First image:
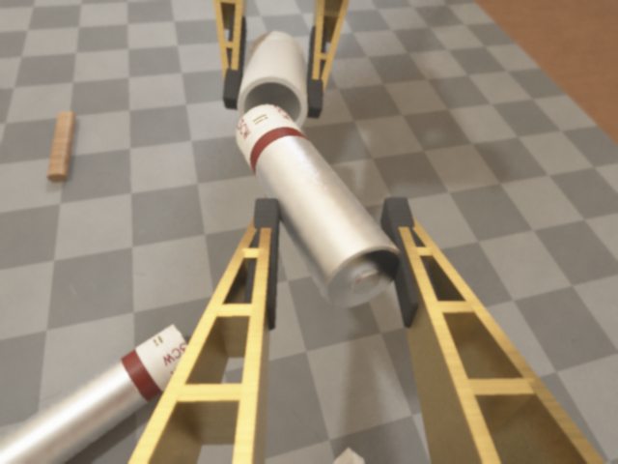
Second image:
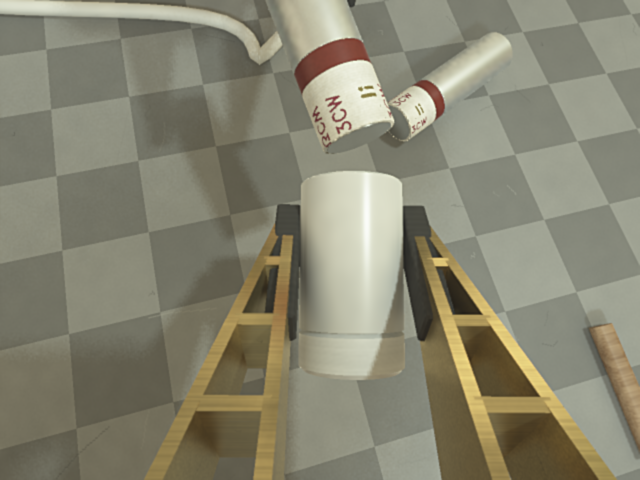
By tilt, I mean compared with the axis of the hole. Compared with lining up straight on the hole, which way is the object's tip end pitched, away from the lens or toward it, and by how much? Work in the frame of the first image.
Away from the lens, 5°
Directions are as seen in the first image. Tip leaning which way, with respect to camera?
Away from the camera.
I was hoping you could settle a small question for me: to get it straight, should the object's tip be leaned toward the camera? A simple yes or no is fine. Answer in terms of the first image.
Yes
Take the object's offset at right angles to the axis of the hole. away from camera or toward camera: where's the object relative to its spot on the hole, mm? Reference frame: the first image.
away from camera, 1.7 mm
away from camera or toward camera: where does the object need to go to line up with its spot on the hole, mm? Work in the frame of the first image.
toward camera, 1.7 mm
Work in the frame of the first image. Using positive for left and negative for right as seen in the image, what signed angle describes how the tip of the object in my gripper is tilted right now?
21°
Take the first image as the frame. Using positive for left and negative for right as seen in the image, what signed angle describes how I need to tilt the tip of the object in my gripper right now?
-21°
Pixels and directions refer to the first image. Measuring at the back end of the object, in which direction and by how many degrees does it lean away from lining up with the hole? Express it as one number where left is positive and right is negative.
-21°
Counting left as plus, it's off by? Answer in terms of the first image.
2.1 mm
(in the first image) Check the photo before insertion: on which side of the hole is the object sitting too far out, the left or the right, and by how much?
The left, 2.1 mm
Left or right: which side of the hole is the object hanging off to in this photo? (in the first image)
left
